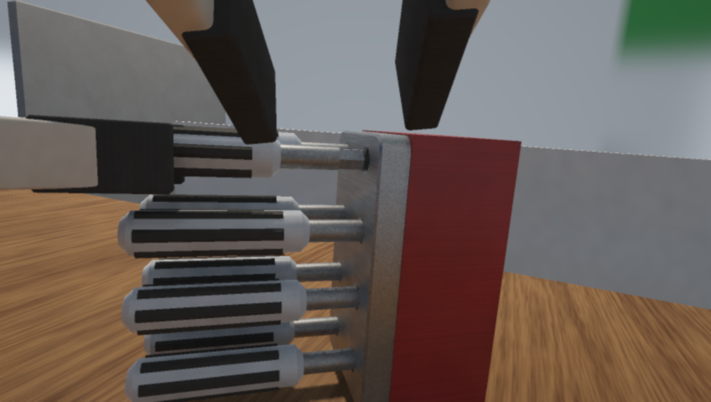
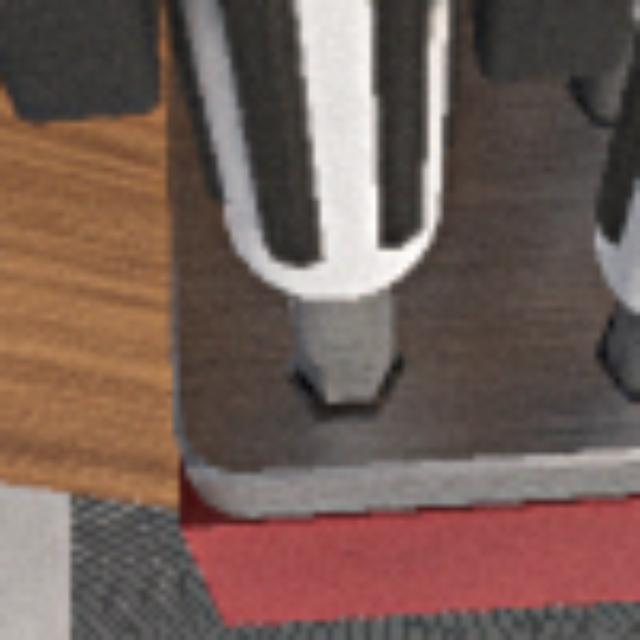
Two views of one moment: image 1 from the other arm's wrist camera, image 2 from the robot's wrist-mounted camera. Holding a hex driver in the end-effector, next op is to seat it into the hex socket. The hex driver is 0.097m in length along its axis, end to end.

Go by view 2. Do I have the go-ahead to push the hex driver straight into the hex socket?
Yes. It's lined up and straight, so guide it straight in.
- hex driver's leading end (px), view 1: (362, 159)
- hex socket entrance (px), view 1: (365, 160)
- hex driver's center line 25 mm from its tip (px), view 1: (298, 157)
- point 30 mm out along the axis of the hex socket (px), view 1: (288, 156)
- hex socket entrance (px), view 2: (344, 368)
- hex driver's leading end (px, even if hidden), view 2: (346, 364)
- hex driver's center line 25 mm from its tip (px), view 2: (336, 255)
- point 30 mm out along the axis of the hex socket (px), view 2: (331, 234)
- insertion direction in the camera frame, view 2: [0.01, 0.34, 0.94]
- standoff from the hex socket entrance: 1.2 mm
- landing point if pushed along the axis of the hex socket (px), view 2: (346, 369)
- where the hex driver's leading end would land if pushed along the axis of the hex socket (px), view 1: (365, 159)
